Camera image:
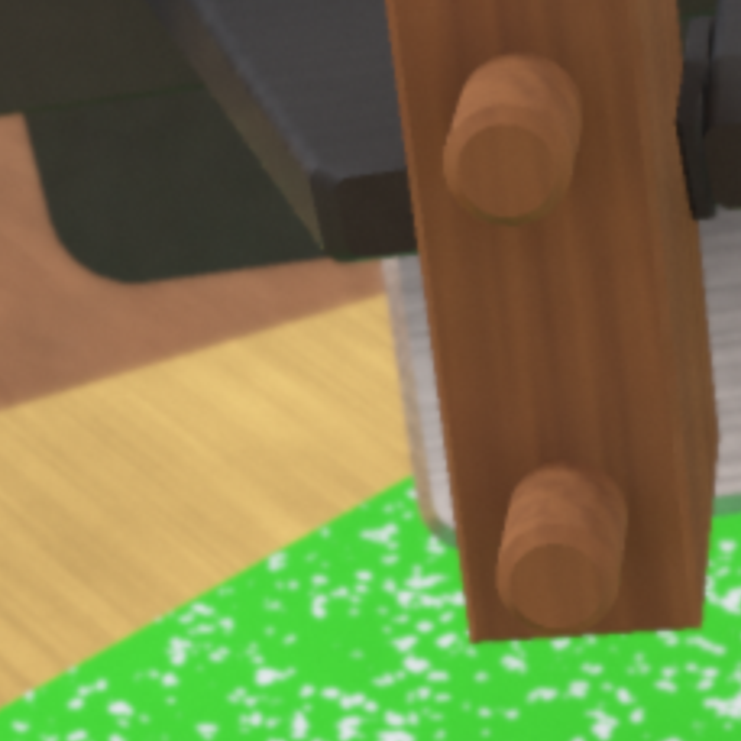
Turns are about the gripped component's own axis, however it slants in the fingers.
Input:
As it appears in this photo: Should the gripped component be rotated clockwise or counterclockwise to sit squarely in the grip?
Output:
Counterclockwise
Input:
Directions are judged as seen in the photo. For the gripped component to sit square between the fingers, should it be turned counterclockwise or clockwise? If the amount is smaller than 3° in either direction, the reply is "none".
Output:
Counterclockwise
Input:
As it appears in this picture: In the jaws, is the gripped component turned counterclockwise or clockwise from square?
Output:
Clockwise
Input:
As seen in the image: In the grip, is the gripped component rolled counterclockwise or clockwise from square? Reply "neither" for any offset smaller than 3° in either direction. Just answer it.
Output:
Clockwise
